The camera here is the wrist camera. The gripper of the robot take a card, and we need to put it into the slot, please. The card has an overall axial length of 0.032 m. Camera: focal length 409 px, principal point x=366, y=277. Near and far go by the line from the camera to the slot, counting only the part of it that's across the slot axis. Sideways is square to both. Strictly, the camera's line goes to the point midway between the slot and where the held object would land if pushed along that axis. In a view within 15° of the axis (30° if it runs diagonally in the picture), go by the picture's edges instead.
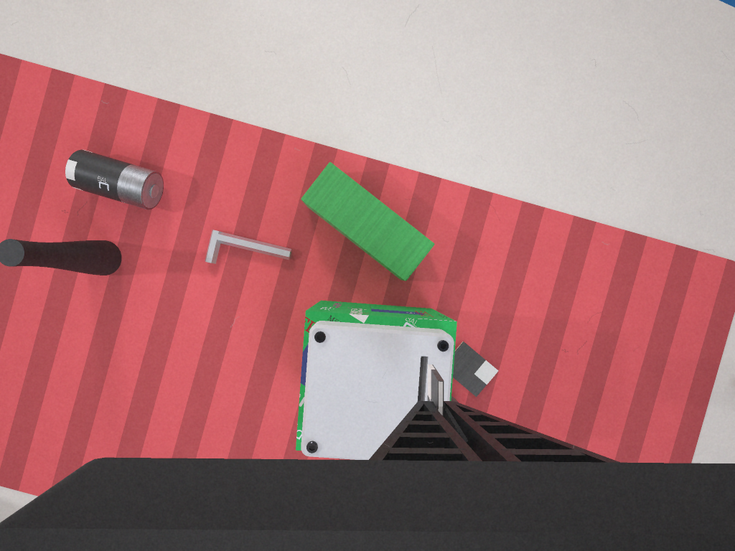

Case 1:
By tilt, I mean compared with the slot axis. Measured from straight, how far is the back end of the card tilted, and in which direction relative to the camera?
3.5°, toward the camera

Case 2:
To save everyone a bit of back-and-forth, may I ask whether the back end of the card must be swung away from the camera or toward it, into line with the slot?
Away

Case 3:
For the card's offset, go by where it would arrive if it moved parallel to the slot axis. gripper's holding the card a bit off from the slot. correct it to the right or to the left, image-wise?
to the left

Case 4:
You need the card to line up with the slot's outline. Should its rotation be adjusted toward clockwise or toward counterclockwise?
It should be adjusted toward clockwise.

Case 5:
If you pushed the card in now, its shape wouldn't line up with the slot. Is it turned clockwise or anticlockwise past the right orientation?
It's turned anticlockwise past it.

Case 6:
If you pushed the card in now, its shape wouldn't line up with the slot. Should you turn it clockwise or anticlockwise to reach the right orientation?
Turn it clockwise.
